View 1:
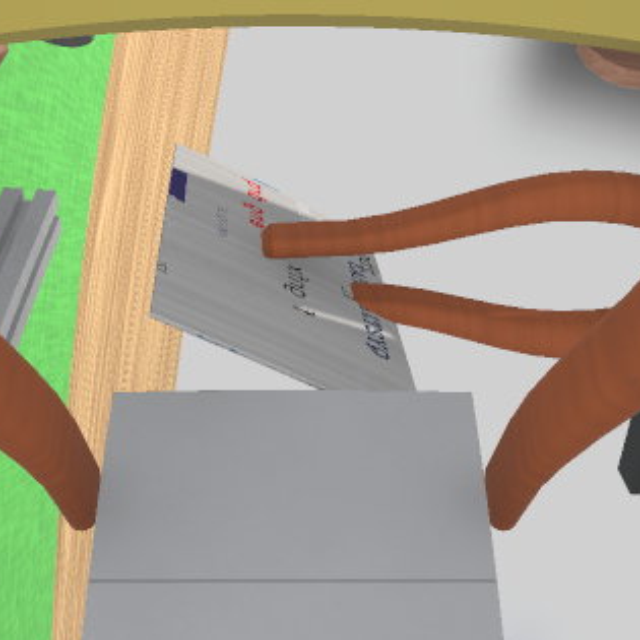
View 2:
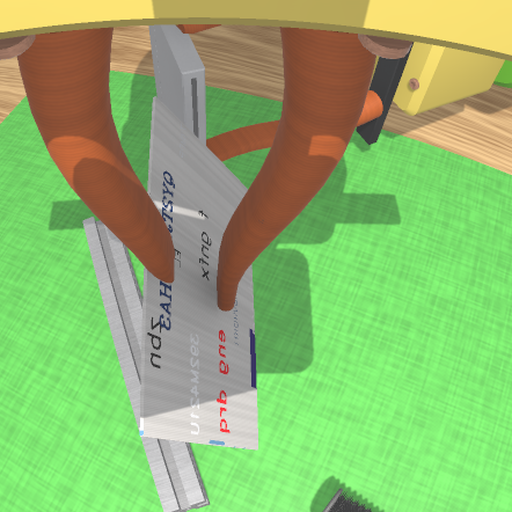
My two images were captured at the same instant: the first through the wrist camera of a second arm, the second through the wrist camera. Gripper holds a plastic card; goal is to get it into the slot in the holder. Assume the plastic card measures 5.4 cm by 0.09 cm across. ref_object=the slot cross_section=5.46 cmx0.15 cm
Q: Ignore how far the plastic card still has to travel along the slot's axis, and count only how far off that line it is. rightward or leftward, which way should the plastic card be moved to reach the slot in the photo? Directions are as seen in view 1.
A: leftward
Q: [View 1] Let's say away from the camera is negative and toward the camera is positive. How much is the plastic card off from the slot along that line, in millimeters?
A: +2.3 mm
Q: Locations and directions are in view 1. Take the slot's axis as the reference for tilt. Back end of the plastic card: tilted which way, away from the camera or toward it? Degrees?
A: Away from the camera, 16°
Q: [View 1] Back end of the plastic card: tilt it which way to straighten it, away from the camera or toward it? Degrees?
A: Toward the camera, 16°
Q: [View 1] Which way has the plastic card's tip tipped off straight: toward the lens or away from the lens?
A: Toward the lens, by 16°.
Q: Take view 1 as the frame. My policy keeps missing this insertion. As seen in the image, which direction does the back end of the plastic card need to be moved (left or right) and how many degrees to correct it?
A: Right, 4 degrees
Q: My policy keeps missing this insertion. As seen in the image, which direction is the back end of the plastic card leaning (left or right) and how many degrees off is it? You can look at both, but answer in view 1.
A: Left, 4 degrees
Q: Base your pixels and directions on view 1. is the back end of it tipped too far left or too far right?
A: left
